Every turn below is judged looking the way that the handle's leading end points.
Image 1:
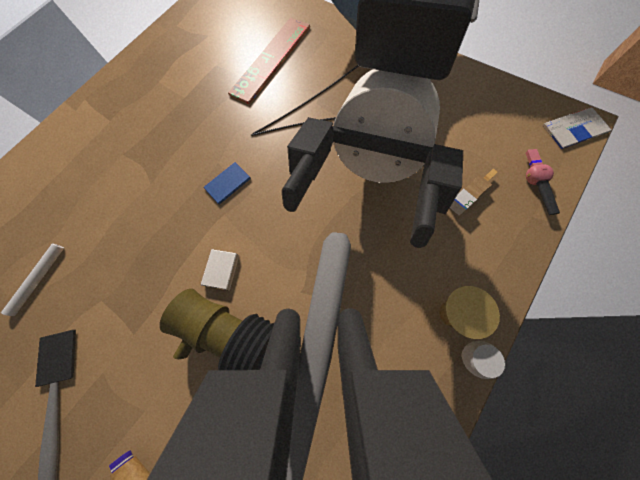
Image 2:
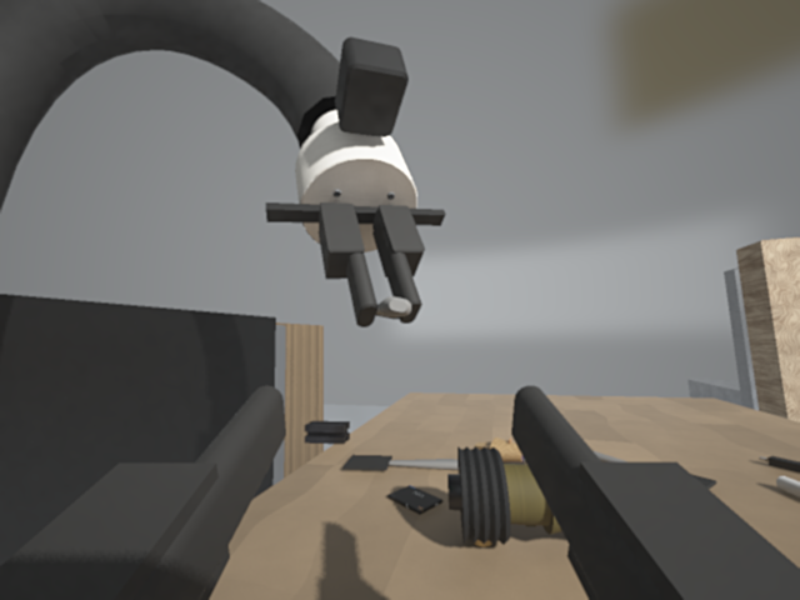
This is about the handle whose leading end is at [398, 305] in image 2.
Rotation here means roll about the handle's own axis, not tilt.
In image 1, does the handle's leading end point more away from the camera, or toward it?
away

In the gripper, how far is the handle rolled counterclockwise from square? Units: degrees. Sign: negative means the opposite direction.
15.9

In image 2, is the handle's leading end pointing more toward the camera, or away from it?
toward

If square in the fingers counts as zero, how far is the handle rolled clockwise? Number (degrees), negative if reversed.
-15.9
